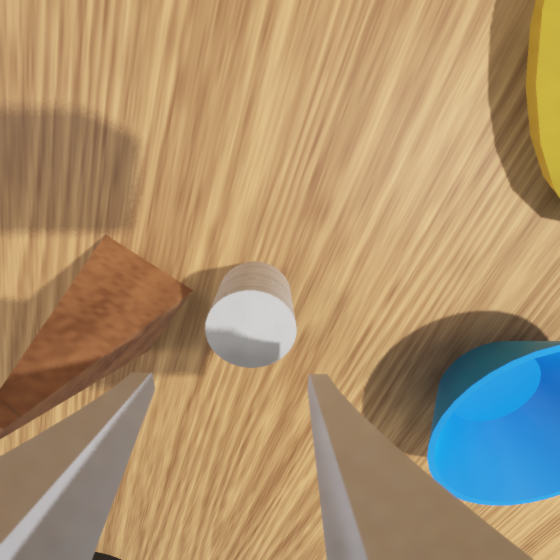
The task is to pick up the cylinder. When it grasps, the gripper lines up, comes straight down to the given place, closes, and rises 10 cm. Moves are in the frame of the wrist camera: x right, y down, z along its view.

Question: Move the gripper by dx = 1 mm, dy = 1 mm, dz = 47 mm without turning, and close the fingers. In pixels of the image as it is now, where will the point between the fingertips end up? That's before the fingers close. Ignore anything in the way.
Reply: (251, 347)

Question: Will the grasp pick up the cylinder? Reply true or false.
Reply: false

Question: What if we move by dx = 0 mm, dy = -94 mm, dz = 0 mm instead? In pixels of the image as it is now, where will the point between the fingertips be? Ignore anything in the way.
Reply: (232, 79)

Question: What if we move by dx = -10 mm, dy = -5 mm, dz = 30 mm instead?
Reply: (220, 343)
